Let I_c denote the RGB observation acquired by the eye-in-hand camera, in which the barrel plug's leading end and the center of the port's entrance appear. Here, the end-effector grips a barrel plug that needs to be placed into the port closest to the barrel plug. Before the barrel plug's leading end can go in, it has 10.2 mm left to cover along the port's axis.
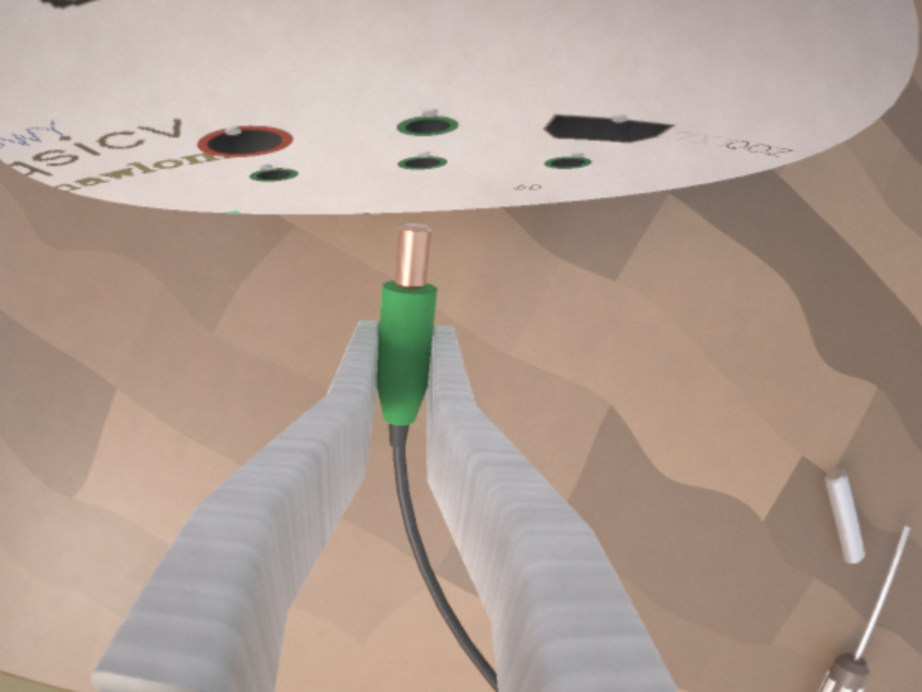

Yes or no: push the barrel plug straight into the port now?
No. Swing the barrel plug's tail end 8.3 deg to the right and 18.1 deg toward the viewer, pivoting on its tip. Move the barrel plug 2 mm to the right and 3 mm toward the viewer. Then slide it straight in.
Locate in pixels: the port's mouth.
(422, 163)
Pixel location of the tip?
(415, 224)
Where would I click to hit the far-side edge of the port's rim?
(422, 167)
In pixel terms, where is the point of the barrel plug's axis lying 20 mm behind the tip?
(405, 334)
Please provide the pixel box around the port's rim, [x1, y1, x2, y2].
[404, 157, 440, 167]
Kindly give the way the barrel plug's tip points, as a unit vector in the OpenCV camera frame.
[0.11, -0.87, -0.48]
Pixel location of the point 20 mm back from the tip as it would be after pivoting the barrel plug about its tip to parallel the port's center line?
(421, 341)
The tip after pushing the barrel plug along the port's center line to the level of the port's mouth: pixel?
(413, 167)
